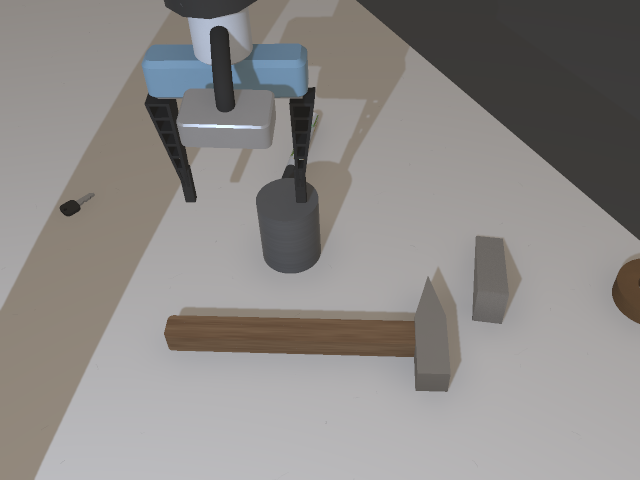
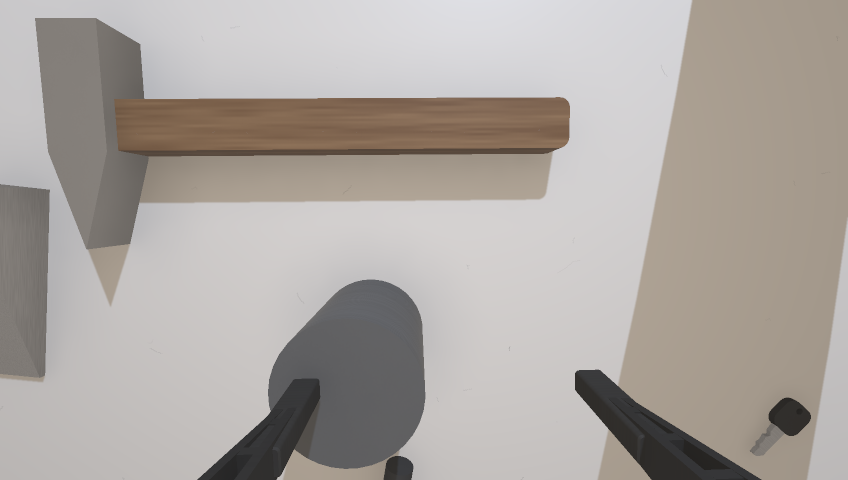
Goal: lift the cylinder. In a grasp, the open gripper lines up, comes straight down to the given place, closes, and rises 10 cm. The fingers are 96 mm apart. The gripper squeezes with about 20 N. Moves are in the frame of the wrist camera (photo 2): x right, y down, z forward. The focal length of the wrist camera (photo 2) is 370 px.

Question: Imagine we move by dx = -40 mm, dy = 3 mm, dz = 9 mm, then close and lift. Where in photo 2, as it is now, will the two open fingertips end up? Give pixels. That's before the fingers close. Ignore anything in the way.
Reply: (226, 388) and (466, 381)

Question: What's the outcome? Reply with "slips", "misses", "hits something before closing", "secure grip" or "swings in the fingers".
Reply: secure grip

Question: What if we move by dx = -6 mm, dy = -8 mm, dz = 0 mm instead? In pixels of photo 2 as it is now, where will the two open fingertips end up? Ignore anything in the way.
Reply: (303, 367) and (558, 359)

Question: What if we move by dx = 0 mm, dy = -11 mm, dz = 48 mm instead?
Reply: (346, 327) and (536, 322)

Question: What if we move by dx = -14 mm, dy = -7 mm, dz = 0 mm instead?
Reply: (283, 371) and (537, 363)

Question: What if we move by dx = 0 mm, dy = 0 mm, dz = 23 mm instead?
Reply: (334, 367) and (553, 361)
